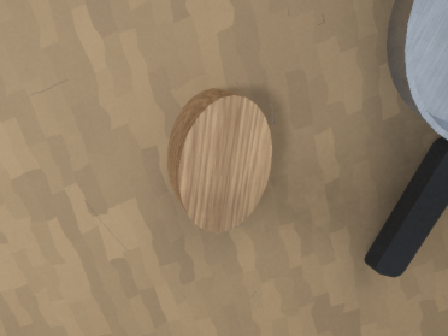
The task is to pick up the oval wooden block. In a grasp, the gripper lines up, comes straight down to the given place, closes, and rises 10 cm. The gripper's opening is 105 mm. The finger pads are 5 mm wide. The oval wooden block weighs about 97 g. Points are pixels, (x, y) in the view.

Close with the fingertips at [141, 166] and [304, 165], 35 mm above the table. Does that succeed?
Yes.
